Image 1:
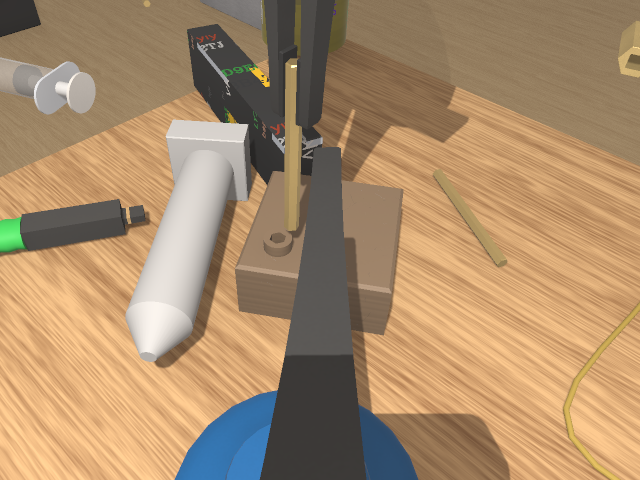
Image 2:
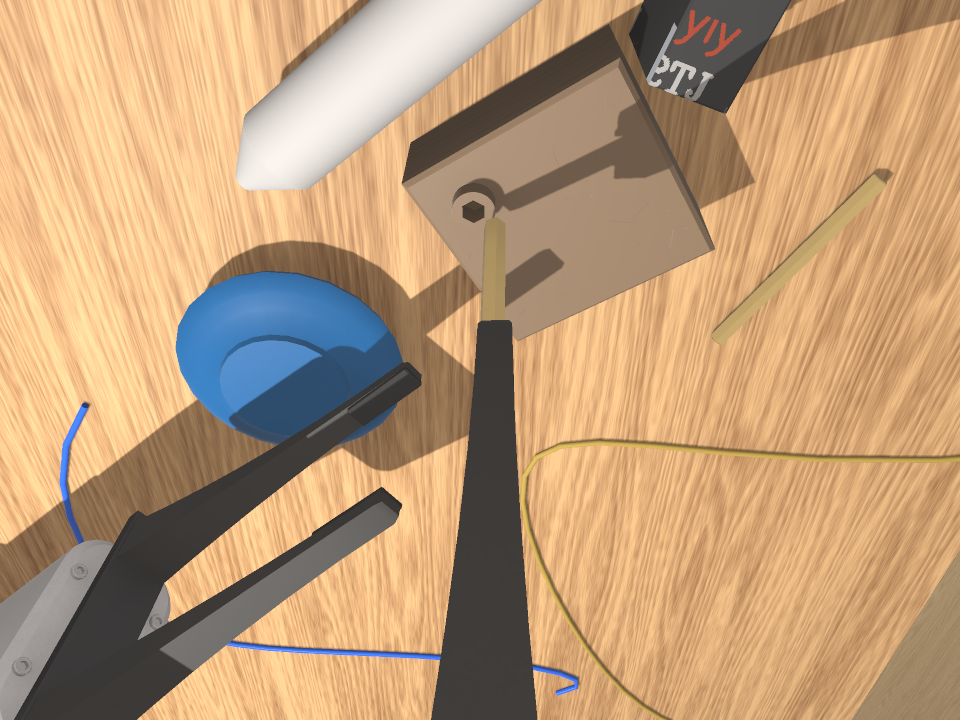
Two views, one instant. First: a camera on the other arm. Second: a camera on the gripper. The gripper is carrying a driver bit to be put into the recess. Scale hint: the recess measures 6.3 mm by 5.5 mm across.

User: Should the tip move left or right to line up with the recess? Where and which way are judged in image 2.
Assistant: left

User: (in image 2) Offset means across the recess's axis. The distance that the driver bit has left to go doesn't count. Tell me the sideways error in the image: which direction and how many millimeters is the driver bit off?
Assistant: Right, 5.4 mm

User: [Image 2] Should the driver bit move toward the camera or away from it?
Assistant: toward

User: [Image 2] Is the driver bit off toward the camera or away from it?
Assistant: away

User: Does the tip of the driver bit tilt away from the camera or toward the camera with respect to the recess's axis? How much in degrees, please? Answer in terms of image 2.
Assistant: toward, 1°

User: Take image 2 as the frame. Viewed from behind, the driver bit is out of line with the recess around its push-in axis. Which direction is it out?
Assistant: Clockwise

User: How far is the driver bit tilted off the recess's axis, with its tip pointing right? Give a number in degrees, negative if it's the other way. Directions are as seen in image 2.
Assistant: 0
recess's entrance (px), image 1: (277, 237)
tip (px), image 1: (291, 226)
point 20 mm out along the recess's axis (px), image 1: (277, 196)
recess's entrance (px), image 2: (473, 211)
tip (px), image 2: (494, 226)
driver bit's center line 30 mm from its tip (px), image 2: (493, 297)
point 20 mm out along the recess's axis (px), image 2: (470, 254)
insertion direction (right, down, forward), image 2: [0.02, -0.63, 0.78]
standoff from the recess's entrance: 3.4 mm
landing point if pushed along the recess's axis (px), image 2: (494, 219)
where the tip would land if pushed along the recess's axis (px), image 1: (291, 233)

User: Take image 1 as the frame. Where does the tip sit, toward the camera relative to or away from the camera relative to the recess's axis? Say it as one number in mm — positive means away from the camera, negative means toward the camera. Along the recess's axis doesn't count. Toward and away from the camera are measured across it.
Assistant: 2.4
